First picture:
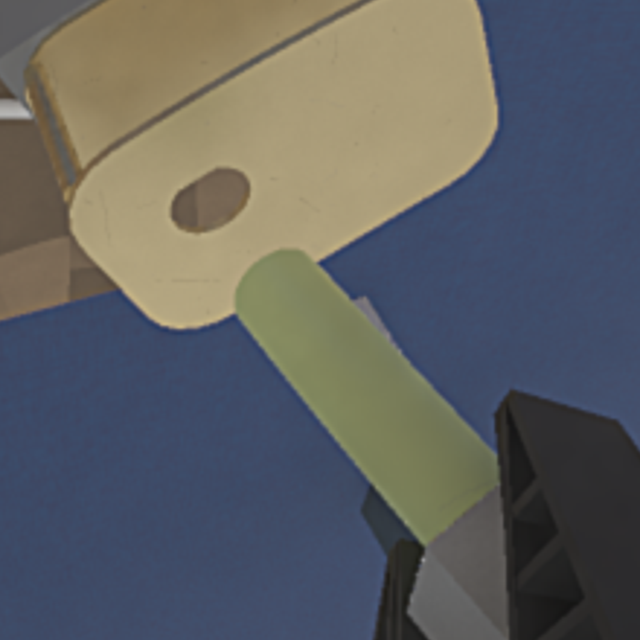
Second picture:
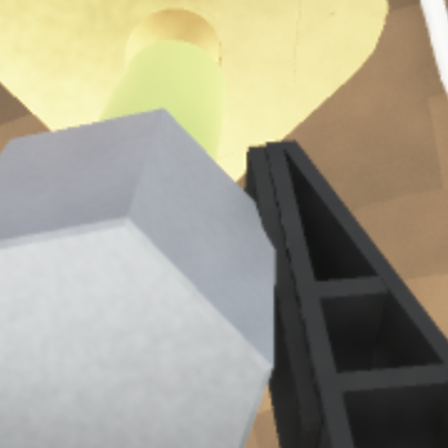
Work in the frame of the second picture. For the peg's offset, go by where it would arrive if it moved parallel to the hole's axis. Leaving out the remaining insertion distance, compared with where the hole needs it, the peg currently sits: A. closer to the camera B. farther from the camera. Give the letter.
A
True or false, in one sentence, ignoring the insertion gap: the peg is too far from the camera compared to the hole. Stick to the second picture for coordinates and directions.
False, it is not too far from the camera.
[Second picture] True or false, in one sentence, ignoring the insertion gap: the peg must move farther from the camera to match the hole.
True, it must move farther from the camera.
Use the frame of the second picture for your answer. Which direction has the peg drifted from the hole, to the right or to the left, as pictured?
It has drifted to the left.
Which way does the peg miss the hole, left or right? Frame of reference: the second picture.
left
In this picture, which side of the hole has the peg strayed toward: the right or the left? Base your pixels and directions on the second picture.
It has strayed toward the left.
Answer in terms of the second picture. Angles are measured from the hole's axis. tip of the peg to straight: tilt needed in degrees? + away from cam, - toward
-5°
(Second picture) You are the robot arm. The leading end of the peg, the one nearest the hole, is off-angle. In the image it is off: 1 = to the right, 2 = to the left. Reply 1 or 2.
1
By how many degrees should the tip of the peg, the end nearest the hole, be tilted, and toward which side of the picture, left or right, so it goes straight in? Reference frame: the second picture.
9° to the left
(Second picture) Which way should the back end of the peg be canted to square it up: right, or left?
It should be canted right.
